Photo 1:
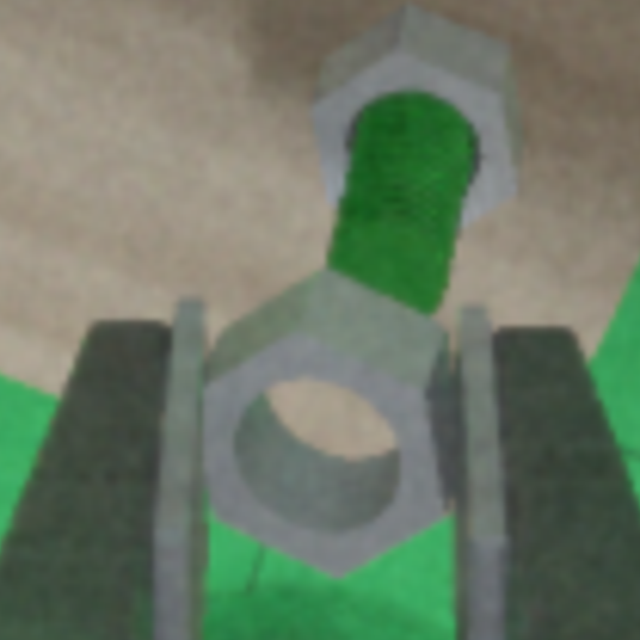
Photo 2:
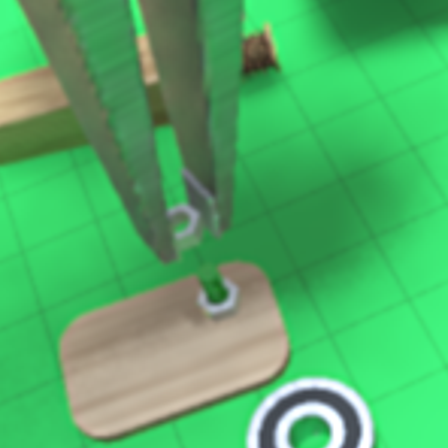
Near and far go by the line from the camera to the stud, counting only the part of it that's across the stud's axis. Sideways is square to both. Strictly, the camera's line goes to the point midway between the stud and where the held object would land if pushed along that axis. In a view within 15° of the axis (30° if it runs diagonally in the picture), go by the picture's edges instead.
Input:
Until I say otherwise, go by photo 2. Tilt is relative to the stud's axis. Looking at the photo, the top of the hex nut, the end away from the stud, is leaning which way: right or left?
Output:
left
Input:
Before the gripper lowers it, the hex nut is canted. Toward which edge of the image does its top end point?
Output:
Left
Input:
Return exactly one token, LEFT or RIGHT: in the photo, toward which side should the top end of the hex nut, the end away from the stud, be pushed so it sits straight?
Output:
RIGHT
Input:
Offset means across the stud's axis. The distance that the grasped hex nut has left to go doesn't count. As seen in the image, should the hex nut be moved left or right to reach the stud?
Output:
Right
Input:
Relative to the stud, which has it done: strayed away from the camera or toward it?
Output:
away
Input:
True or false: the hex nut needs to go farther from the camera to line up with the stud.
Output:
False
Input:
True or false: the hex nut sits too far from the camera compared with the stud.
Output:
True
